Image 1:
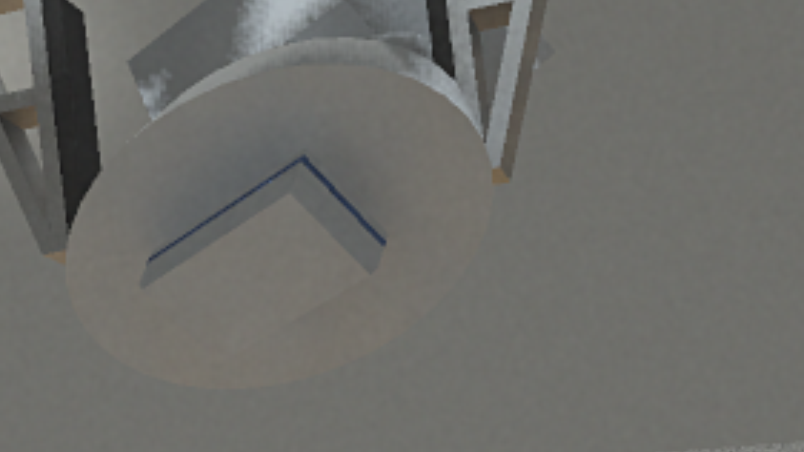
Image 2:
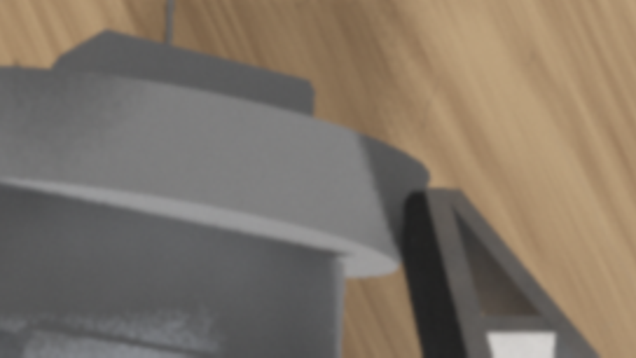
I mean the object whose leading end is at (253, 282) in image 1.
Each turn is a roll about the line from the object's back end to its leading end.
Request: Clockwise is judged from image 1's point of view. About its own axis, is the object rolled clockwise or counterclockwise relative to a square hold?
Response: Counterclockwise
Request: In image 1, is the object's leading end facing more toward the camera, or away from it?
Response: Toward
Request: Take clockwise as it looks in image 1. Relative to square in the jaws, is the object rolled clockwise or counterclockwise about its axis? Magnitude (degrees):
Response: 26° counterclockwise
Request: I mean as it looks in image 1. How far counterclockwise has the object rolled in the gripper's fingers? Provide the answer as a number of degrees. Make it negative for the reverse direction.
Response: +26
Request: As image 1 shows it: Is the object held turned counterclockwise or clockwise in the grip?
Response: Counterclockwise
